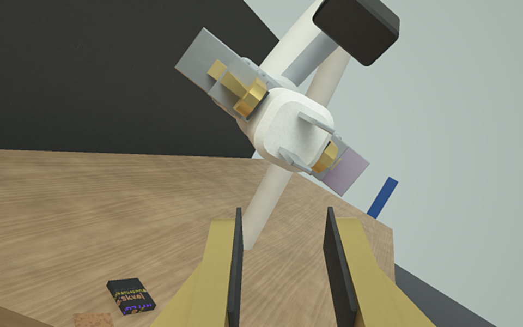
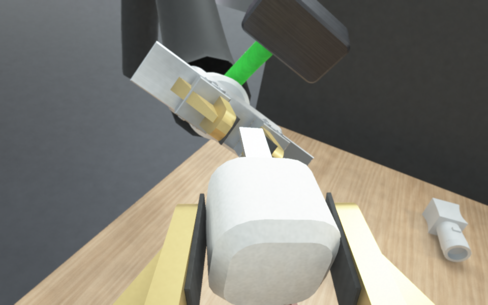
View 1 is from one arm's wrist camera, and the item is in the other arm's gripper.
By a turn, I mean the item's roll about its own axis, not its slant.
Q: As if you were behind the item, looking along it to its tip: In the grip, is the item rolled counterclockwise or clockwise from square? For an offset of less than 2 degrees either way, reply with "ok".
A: clockwise
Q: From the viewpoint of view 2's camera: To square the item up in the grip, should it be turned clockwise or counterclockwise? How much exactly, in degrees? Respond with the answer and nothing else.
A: counterclockwise, 10 degrees
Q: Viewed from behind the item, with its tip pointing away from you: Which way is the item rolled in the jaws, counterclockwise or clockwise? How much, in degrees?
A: clockwise, 10 degrees
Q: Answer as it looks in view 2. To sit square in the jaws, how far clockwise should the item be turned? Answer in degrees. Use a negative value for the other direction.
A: -10
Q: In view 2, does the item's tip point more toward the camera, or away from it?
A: away
